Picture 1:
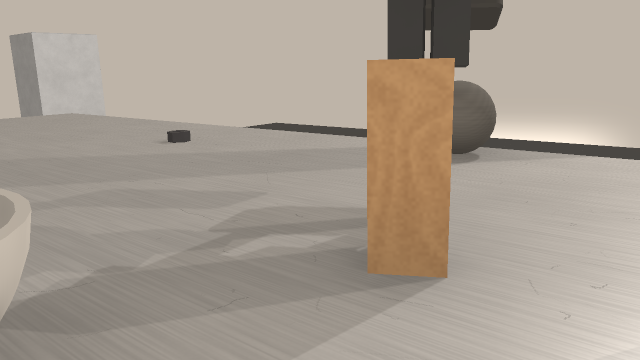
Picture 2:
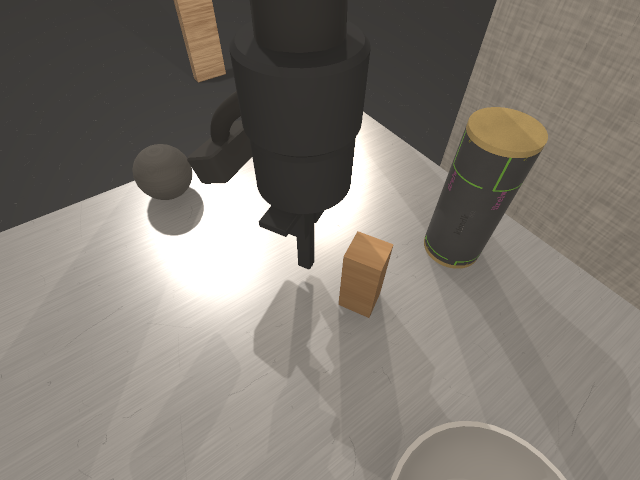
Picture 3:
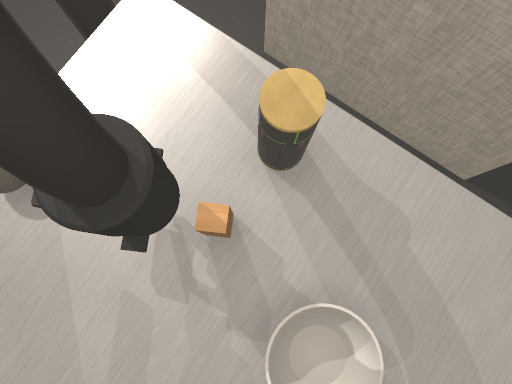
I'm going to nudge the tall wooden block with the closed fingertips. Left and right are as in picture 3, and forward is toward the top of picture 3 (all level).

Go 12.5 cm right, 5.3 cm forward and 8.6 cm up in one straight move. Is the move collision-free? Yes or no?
No
